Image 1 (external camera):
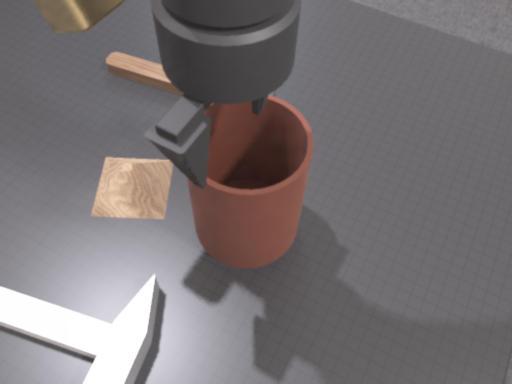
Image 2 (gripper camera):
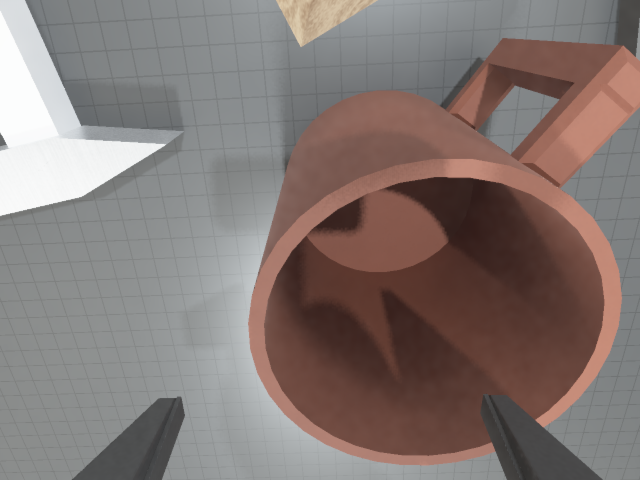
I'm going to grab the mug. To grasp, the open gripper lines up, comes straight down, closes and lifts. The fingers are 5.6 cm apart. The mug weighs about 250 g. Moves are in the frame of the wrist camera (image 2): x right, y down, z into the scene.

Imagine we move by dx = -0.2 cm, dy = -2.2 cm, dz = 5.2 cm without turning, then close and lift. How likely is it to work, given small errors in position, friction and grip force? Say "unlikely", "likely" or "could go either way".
likely

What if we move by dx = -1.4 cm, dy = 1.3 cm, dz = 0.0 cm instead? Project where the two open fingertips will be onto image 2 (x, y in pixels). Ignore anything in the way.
(109, 473) and (406, 471)

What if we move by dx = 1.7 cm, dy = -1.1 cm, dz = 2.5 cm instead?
(282, 322) and (513, 319)

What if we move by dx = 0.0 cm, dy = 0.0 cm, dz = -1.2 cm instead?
(162, 431) and (507, 429)
